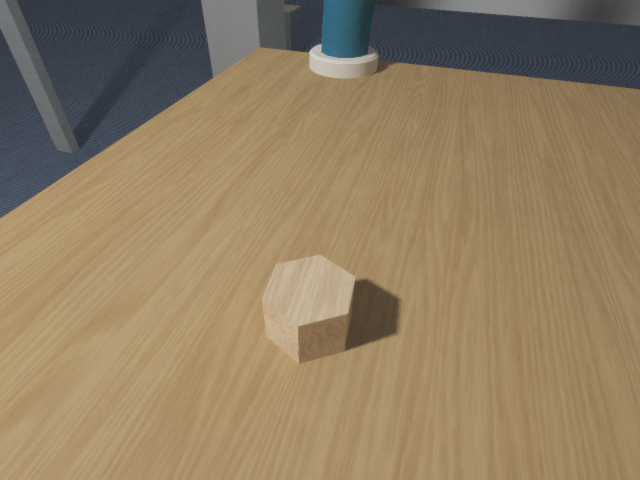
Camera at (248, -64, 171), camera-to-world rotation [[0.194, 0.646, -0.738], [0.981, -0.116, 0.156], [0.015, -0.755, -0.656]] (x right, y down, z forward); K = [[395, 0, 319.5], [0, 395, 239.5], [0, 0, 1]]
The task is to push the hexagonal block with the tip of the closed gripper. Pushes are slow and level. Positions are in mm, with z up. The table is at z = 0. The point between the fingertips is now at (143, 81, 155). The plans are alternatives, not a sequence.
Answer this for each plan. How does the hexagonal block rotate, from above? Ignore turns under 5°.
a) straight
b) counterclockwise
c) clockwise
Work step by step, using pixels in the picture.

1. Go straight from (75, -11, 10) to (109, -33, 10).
Center of mass: (310, 307)
Path: (345, 245) to (321, 292)
The line of the push goes through the center of mass.
That leaves almost no lever to turn it.
Answer: a

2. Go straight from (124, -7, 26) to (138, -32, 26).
Center of mass: (310, 307)
Path: (378, 286) to (336, 316)
Looking along the push, its line passes 19 mm left of the center of mass.
Pushing on the left turns it clockwise.
Answer: c

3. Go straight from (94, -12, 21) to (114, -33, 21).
Center of mass: (310, 307)
Path: (353, 253) to (322, 284)
Looking along the push, its line passes 1 mm right of the center of mass.
That leaves almost no lever to turn it.
Answer: a
